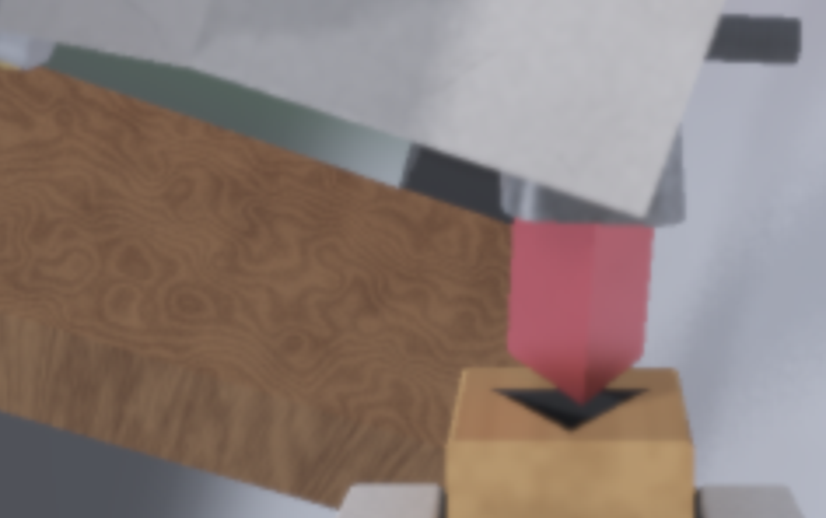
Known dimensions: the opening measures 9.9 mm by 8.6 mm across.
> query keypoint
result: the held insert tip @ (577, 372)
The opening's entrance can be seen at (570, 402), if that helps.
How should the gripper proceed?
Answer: Tilt the held insert's rear end 4° left and 7° away from the camera, pivoting on its leading end. Roll it 3° clockwise, as seen from its rear end. Move the held insert 1.9 mm toward the camera. Then slide it straight in.

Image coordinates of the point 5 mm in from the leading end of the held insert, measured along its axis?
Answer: (582, 303)

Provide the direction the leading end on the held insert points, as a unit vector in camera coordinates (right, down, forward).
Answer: [-0.06, 0.90, 0.42]

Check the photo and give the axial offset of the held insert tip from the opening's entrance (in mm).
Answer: 1.5 mm

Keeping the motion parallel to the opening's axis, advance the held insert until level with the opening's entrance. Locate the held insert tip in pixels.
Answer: (577, 393)

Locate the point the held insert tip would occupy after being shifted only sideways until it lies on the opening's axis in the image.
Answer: (570, 380)
